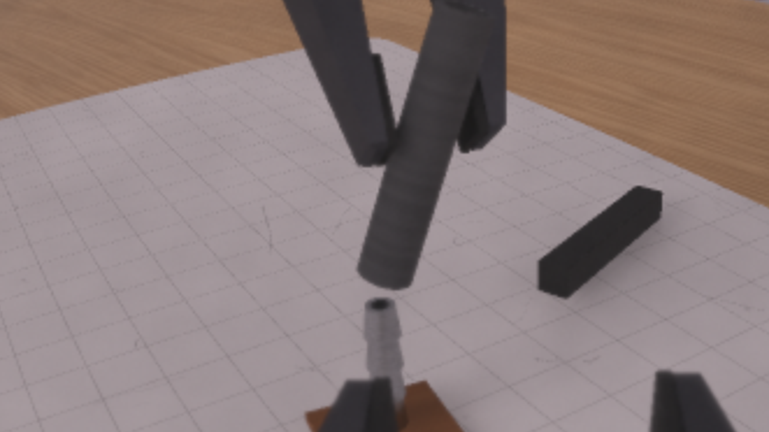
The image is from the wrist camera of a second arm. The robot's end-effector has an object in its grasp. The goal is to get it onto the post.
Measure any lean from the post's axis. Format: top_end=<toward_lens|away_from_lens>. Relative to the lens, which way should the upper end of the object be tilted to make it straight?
top_end=toward_lens

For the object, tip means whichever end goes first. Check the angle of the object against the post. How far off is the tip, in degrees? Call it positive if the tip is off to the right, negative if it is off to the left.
-19°

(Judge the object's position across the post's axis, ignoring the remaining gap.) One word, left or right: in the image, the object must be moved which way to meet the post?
left

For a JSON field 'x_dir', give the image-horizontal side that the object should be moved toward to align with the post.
left
